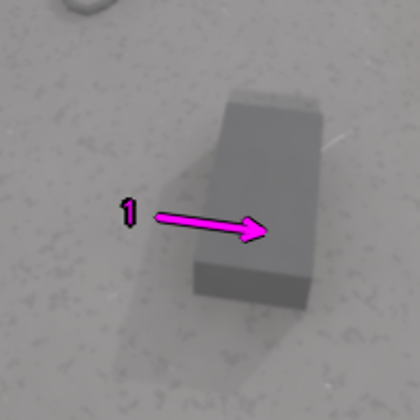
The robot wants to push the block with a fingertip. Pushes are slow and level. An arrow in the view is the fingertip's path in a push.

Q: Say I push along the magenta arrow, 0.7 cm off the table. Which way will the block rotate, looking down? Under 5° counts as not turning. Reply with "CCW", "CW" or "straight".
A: CCW
